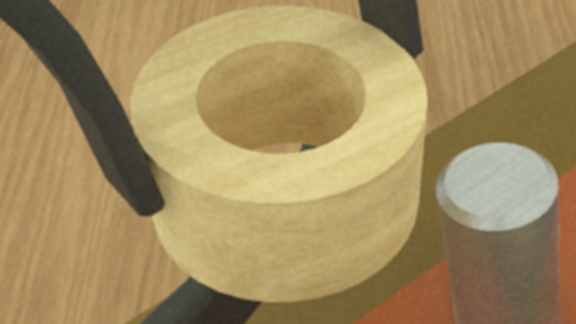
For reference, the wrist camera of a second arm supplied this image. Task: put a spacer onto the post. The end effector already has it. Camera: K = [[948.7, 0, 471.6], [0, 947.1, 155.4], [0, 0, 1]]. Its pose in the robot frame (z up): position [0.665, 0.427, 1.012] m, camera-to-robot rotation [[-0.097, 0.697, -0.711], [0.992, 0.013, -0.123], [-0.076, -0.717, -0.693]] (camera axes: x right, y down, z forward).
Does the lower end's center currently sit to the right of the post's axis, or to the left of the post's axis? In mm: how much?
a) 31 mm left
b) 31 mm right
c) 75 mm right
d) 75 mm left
a
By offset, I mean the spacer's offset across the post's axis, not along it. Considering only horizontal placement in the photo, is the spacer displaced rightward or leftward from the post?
It's displaced leftward.
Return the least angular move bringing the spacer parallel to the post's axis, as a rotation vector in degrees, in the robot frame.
[10, -1, 0]
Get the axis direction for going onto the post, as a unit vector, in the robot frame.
[0.00, 0.00, -1.00]
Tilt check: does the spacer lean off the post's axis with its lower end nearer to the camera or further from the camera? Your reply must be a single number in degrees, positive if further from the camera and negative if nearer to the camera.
3.7
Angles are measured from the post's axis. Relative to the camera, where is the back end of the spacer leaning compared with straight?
Toward the camera
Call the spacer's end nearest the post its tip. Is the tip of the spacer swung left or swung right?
It's swung left.
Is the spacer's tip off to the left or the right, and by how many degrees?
The left, 9.5°
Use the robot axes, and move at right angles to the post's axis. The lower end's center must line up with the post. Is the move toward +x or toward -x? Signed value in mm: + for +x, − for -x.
-8
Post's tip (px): (496, 178)
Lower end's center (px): (288, 196)
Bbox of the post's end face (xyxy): [444, 143, 547, 216]
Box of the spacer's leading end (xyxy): [153, 107, 418, 303]
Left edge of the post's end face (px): (445, 188)
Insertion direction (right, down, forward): [0.08, 0.72, 0.69]
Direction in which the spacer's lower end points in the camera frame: [-0.10, 0.69, 0.71]
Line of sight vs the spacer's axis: 41.7°
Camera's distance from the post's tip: 14.5 cm
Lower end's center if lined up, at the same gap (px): (494, 160)
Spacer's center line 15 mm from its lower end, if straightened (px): (265, 121)
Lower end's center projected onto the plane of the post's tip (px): (293, 213)
